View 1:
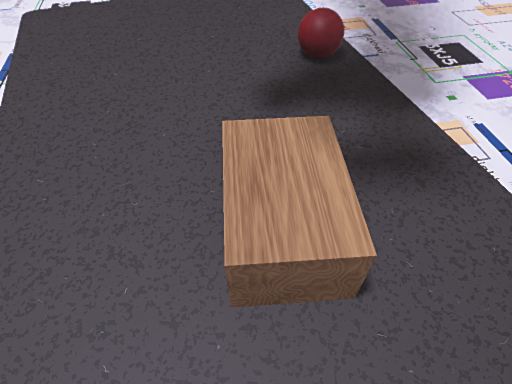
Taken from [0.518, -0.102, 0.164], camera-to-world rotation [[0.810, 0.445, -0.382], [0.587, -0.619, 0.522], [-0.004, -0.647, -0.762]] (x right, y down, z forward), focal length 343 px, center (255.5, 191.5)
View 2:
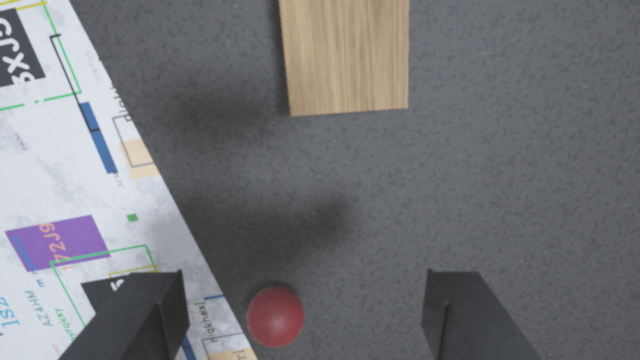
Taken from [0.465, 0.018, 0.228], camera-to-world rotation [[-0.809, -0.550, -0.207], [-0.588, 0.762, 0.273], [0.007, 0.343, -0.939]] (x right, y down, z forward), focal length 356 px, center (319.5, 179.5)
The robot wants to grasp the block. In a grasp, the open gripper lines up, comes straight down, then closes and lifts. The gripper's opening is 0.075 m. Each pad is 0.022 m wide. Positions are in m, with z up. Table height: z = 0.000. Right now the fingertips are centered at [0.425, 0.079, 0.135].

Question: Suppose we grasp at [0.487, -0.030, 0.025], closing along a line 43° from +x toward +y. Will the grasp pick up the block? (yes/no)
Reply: yes
